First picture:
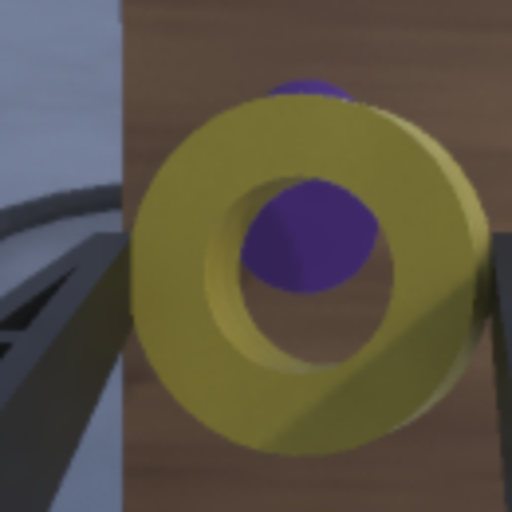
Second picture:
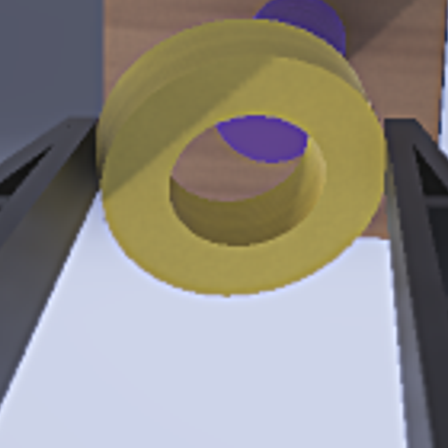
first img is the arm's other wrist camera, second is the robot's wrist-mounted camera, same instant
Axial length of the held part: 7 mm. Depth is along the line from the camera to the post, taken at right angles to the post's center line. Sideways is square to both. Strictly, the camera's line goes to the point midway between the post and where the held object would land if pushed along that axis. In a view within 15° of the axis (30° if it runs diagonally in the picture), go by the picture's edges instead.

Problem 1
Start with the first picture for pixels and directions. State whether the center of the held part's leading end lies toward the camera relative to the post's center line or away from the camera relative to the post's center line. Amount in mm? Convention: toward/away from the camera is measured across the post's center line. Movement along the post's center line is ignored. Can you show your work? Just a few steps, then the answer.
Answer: The first picture: leading end at (327, 271), post at (304, 223)
The second picture: leading end at (235, 139), post at (270, 106)
Let g be the gap along the axis, d the offset away from the first picture's camera, and s the offset to the right in the first picture
s ≈ 1.9 mm
In the first picture it looks 3.7 mm out along the axis: 0.28 g + 0.96 d - 0.02 s = 3.7
In the second picture it looks 4.2 mm out along the axis: 0.29 g - 0.9 d + 0.33 s = 4.2
Solving: g = 12.8 mm, d = 0.2 mm
=> away, 0.2 mm
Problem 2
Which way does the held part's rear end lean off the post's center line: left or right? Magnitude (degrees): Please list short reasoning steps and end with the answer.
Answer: Leading end at (327, 271)
10 mm back along its center line: (287, 275)
If it were straight, that would be at (327, 314)
The difference has a component of 40.7 px left
At about 14.07 px/mm, that's 40.7 / 14.07 = 2.9 mm
Its rear end leans asin(2.9 / 10) = 17° that way, so its leading end points right
=> left, 17 deg
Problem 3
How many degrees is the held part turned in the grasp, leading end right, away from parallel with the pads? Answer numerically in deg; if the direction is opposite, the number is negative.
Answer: +13
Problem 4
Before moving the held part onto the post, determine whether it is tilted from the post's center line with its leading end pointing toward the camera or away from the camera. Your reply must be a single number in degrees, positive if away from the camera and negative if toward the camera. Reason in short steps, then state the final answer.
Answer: Leading end at (327, 271)
10 mm back along its center line: (287, 275)
If it were straight, that would be at (327, 314)
The difference has a component of 34.6 px toward the camera
At about 13.29 px/mm, that's 34.6 / 13.29 = 2.6 mm
Its rear end leans asin(2.6 / 10) = 15° that way, so its leading end points away from the camera
=> +15
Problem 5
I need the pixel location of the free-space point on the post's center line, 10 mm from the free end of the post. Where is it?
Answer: (302, 258)
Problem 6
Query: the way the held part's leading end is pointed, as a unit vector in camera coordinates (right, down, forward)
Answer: [0.19, 0.01, 0.98]
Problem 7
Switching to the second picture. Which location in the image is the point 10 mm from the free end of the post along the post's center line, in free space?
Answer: (258, 133)
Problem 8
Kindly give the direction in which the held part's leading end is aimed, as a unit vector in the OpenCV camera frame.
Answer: [-0.24, -0.51, 0.83]
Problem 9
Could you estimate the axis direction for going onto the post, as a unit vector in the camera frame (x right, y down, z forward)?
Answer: [0.04, -0.26, 0.96]
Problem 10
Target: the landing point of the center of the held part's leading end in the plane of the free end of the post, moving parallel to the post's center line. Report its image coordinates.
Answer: (252, 103)
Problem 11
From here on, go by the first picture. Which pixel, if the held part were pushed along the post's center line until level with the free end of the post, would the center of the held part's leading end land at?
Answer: (326, 225)
